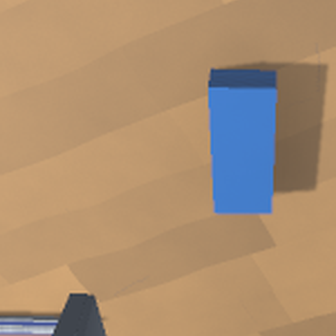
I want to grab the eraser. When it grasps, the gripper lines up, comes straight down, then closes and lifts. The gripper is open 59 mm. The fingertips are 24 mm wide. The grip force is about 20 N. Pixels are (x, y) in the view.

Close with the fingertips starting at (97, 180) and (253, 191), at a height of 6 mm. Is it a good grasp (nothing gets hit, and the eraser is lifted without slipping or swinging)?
No.
